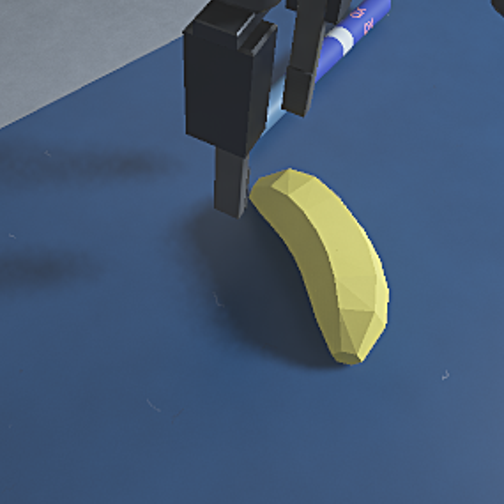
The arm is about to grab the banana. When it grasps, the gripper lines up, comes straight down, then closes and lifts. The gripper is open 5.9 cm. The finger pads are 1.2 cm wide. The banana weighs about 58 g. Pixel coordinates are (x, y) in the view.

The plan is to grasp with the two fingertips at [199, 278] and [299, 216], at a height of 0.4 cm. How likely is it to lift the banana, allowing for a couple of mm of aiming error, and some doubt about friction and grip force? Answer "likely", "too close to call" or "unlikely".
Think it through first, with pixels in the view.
Way in: a finger hits the banana at [315, 191].
Answer: unlikely
